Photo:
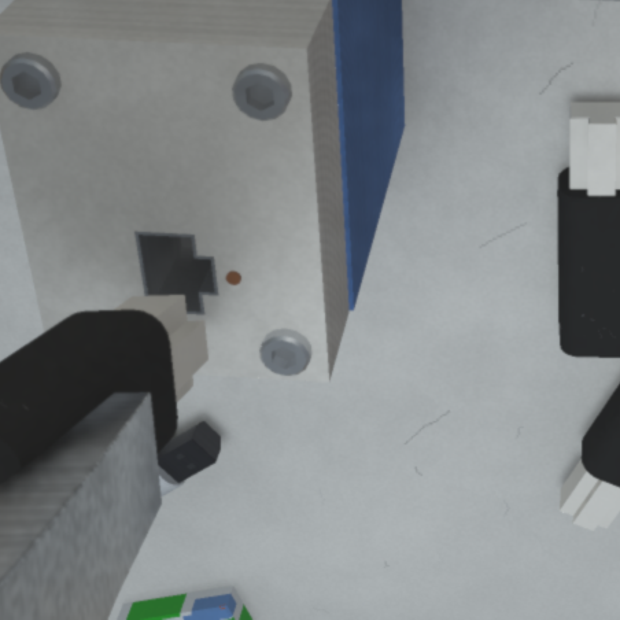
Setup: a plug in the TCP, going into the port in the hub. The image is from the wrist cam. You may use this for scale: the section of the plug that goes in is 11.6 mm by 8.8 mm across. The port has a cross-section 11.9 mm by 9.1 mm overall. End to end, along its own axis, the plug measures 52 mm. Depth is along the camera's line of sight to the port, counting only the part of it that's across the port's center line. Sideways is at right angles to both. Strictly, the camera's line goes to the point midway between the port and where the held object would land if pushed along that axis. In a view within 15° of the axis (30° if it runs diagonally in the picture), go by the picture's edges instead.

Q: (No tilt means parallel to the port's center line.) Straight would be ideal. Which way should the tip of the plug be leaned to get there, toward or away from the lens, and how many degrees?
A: Toward the lens, 18°
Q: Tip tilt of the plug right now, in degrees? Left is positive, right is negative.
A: -10°
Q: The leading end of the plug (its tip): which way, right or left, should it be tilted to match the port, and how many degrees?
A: Left, 10°
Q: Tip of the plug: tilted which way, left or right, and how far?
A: 10° to the right
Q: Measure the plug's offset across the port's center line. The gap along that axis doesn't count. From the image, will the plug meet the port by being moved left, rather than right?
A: Yes
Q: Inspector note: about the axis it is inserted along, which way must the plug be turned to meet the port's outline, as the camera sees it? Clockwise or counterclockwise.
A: clockwise
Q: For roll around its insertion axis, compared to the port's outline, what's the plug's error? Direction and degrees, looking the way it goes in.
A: Counterclockwise 5°
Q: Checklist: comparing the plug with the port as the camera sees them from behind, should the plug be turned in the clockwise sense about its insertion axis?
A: Yes
